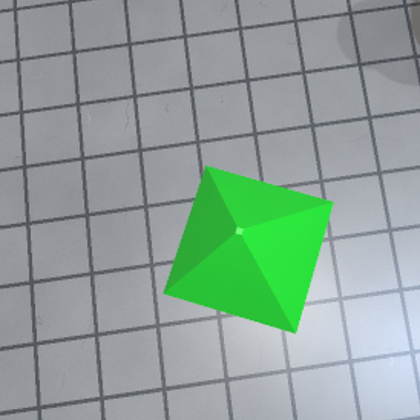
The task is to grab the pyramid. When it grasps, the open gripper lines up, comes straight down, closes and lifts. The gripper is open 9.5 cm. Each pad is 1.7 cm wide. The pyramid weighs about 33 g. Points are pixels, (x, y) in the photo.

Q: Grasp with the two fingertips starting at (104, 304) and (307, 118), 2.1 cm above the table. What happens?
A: It slips out of the fingers as they lift.
